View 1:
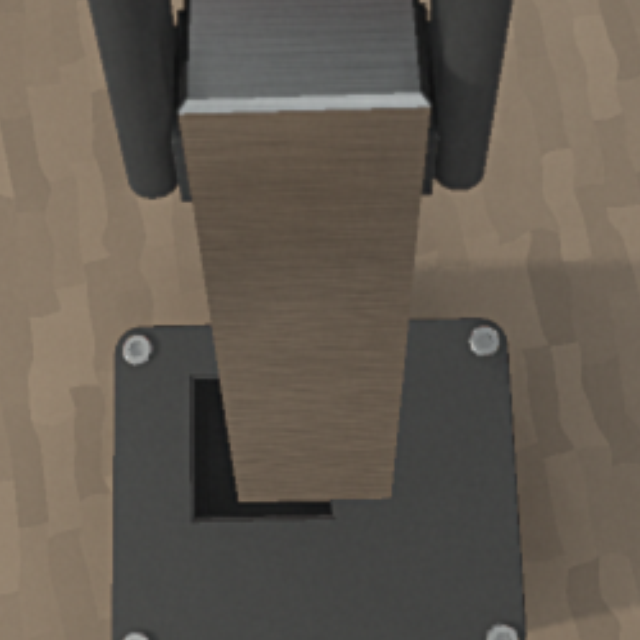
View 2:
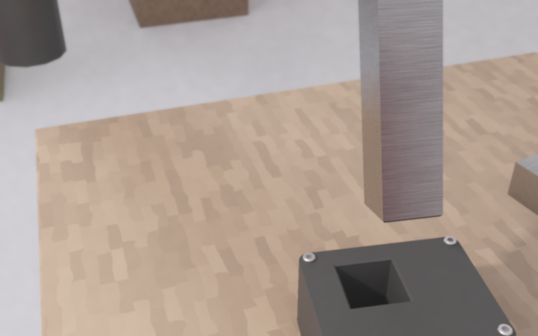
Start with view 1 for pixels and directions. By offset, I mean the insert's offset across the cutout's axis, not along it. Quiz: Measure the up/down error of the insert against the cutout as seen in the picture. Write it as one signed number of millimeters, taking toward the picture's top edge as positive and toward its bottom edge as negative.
+2 mm
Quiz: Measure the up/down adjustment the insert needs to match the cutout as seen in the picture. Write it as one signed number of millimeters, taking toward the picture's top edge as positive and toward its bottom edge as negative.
-2 mm
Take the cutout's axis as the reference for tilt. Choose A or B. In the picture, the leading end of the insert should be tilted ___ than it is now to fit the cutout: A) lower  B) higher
B
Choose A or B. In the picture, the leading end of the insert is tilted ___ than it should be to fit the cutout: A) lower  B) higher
A
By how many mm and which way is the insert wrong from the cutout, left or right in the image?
11 mm right
